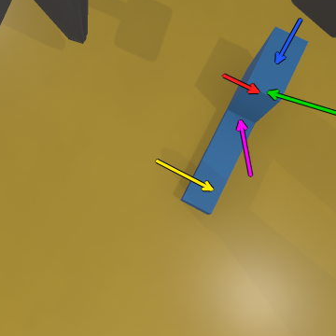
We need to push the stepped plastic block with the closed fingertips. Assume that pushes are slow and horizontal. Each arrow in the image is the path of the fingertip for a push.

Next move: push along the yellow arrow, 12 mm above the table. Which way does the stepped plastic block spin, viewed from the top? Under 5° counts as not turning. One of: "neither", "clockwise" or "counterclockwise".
counterclockwise
